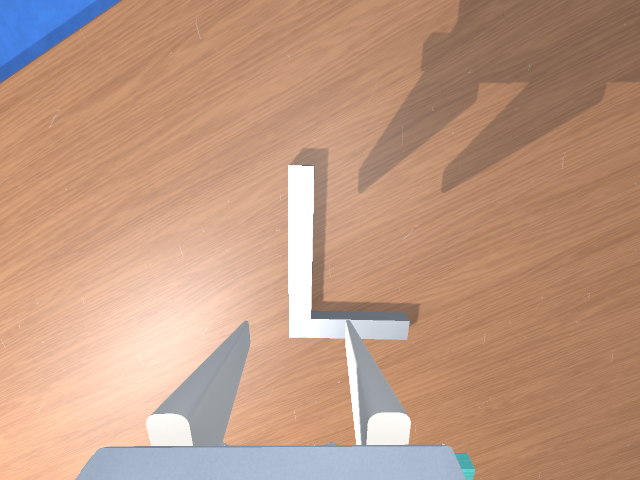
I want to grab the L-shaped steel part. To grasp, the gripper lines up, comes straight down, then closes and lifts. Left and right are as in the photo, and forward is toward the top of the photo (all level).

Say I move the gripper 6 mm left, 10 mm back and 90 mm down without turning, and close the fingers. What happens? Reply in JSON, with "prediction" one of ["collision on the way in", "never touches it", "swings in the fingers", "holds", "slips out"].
{"prediction": "holds"}

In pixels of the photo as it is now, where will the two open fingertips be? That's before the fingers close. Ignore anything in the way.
[266, 282] and [329, 282]

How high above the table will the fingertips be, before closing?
3 mm

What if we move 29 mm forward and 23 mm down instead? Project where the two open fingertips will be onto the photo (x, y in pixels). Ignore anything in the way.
[254, 273] and [343, 272]

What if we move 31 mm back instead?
[253, 374] and [344, 373]

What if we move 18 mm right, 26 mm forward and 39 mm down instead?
[284, 267] and [366, 267]

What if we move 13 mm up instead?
[244, 346] and [347, 345]

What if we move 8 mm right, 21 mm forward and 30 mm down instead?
[269, 279] and [354, 279]

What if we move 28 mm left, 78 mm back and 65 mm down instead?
[241, 364] and [305, 363]

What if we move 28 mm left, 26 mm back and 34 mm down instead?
[224, 335] and [302, 335]
